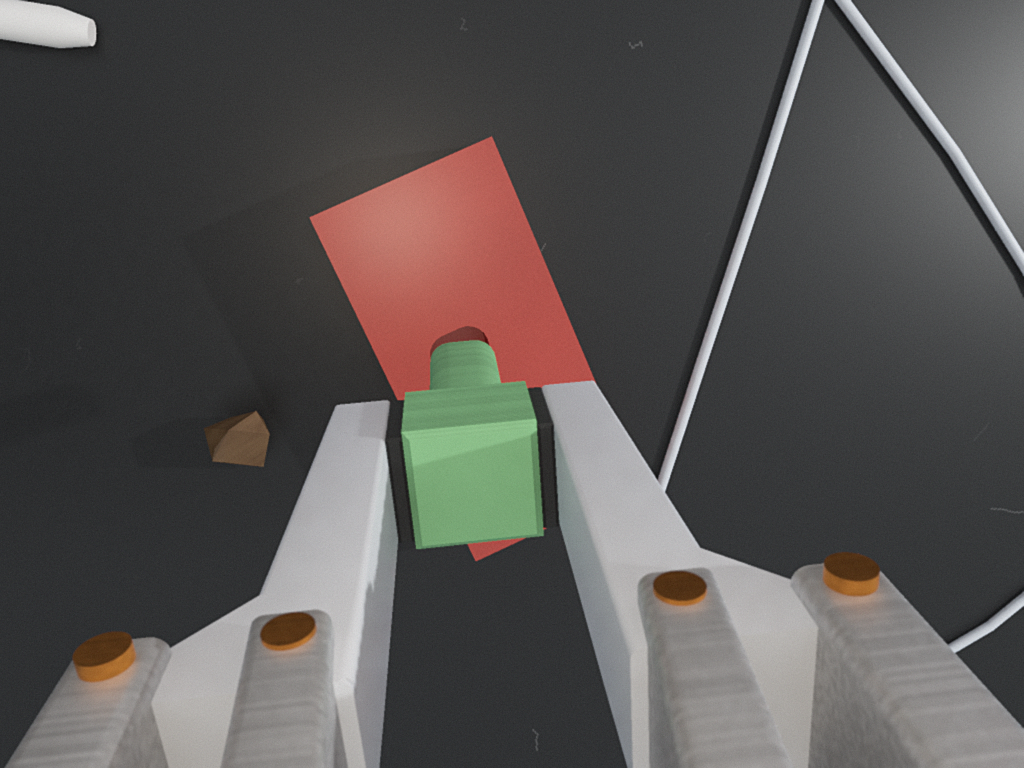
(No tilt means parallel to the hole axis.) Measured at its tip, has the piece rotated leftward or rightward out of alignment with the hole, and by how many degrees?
Rightward, 3°
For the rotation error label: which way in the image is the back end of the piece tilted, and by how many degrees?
Left, 3°
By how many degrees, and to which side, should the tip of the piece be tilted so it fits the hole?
3° to the left
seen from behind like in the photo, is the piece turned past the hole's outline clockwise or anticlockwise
clockwise
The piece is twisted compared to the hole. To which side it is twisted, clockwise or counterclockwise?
Clockwise
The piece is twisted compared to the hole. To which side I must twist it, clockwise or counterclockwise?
Counterclockwise
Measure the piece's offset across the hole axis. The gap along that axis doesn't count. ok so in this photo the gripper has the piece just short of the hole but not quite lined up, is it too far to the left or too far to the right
too far to the left
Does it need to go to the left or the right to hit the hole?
right
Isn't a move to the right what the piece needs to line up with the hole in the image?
Yes
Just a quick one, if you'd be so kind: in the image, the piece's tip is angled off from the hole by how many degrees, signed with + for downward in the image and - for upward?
-9°
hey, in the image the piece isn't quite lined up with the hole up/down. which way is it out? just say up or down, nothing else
up
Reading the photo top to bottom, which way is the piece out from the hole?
Toward the top
